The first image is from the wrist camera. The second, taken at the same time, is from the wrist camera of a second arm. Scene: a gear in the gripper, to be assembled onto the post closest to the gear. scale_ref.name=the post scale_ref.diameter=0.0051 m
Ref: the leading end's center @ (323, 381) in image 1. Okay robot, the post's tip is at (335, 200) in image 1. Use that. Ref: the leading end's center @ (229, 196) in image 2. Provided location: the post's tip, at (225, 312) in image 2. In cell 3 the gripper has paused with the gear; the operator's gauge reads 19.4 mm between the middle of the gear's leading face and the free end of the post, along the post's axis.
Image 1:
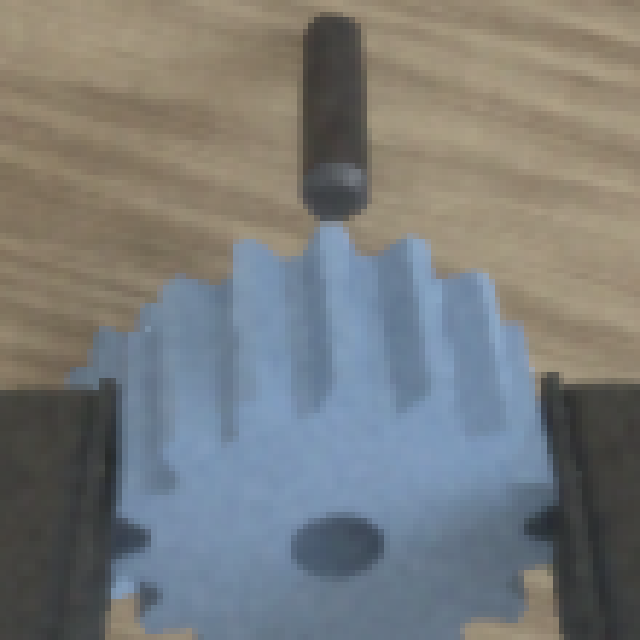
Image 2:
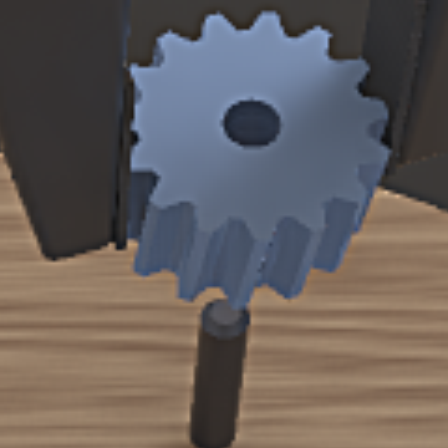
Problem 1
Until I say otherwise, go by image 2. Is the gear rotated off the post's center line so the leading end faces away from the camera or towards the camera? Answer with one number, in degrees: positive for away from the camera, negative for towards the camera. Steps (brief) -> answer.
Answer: If it were straight, the gear would be seen about 39° from end-on
It's seen about 34° from end-on
Its tail end leans 39 - 34 = 5° towards the camera, so its leading end points away from the camera
Final answer: 5
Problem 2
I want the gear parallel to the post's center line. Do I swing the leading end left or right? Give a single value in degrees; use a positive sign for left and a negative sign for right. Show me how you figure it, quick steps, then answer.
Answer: Leading end at (229, 196)
10 mm back along its center line: (247, 137)
If it were straight, that would be at (237, 128)
The difference has a component of 11.6 px right
At about 10.99 px/mm, that's 11.6 / 10.99 = 1.1 mm
Its tail end leans asin(1.1 / 10) = 6° that way, so its leading end points left
Final answer: -6
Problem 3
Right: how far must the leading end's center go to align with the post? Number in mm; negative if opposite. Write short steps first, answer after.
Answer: Leading end at (229, 196), post at (225, 312)
Gap along the axis ≈ 19.4 mm
Pushed straight on, it lands at (217, 314)
Its miss has a component of 8.4 px left
Scale that way ≈ 9.94 px/mm
Offset = 8.4 / 9.94 = 0.8 mm
Final answer: 0.8
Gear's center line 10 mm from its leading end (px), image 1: (334, 514)
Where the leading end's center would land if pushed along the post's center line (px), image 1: (322, 200)
